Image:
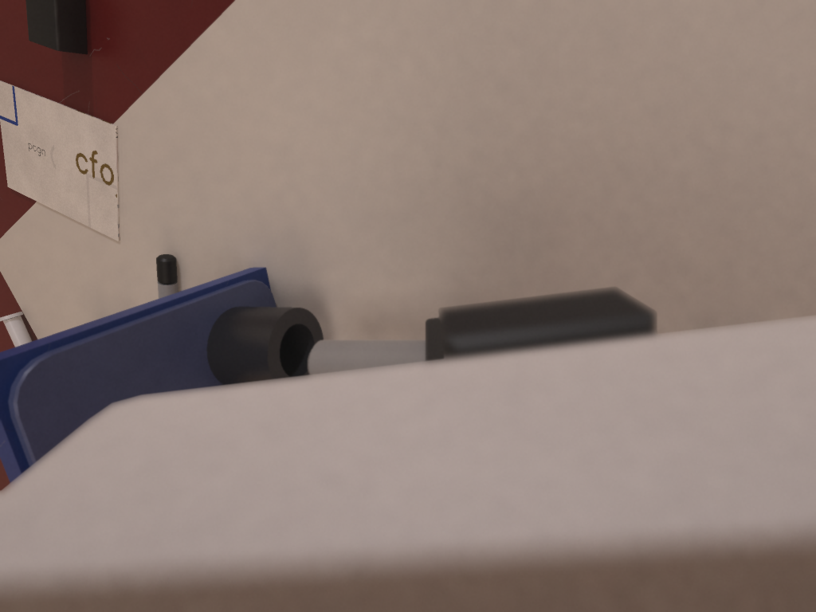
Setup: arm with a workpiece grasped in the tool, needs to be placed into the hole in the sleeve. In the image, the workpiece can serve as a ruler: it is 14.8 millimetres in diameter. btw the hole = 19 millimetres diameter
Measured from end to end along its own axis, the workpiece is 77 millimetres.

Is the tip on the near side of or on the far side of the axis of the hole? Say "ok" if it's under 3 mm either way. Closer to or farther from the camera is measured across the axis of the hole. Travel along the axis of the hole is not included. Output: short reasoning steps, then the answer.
Tip at (317, 363), hole at (297, 350)
Gap along the axis ≈ 16.7 mm
Pushed straight in, it lands at (276, 360)
Its miss has a component of 19.9 px to the near side
Scale that way ≈ 1.94 px/mm
Offset = 19.9 / 1.94 = 10.3 mm
Answer: near side
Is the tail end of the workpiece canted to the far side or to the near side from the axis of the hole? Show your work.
Tip at (317, 363)
20 mm back along its center line: (372, 364)
If it were straight, that would be at (371, 367)
The difference has a component of 1.4 px to the far side
At about 1.71 px/mm, that's 1.4 / 1.71 = 0.8 mm
Its tail end leans asin(0.8 / 20) = 2° that way, so its tip points to the near side
Answer: far side
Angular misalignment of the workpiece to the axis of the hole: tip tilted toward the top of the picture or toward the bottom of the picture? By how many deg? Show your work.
Tip at (317, 363)
20 mm back along its center line: (372, 364)
If it were straight, that would be at (371, 367)
The difference has a component of 3.4 px toward the top of the picture
At about 3.35 px/mm, that's 3.4 / 3.35 = 1.0 mm
Its tail end leans asin(1.0 / 20) = 3° that way, so its tip points toward the bottom of the picture
Answer: 3° down
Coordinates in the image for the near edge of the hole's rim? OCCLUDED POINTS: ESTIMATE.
(279, 349)
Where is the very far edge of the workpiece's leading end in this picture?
(326, 363)
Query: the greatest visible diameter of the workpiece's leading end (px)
34
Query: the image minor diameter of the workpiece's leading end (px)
19
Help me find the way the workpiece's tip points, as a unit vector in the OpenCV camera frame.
[-0.91, 0.03, 0.42]
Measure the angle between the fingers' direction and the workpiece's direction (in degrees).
67
